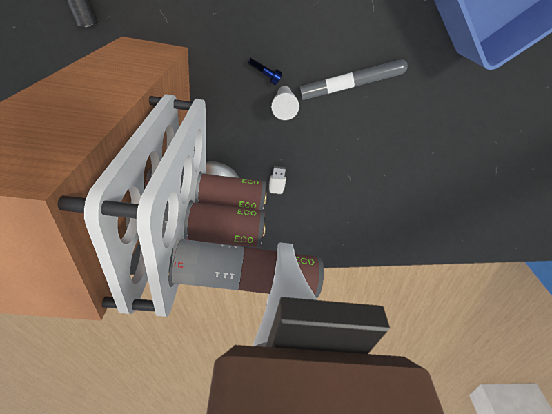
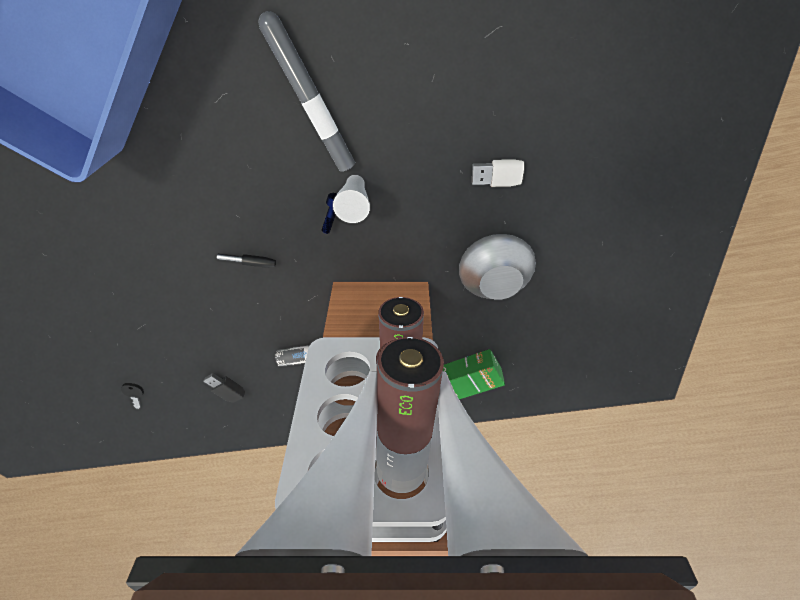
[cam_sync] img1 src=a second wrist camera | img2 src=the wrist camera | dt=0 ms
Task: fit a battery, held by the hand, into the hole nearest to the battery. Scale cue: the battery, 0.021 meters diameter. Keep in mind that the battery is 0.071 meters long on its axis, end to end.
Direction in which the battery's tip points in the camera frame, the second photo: [-0.04, 0.76, 0.65]
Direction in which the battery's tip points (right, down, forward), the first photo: [-0.98, -0.15, -0.13]
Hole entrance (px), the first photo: (175, 261)
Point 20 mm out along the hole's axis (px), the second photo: (401, 446)
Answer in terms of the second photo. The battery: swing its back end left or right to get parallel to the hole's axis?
Left
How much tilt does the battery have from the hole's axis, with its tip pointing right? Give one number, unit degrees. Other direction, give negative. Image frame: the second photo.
-2
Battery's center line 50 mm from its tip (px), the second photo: (407, 397)
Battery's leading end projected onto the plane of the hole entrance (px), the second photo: (401, 469)
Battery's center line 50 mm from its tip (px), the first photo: (279, 272)
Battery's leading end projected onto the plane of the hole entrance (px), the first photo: (175, 260)
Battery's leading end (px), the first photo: (177, 260)
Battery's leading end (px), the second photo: (401, 468)
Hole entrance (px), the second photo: (401, 471)
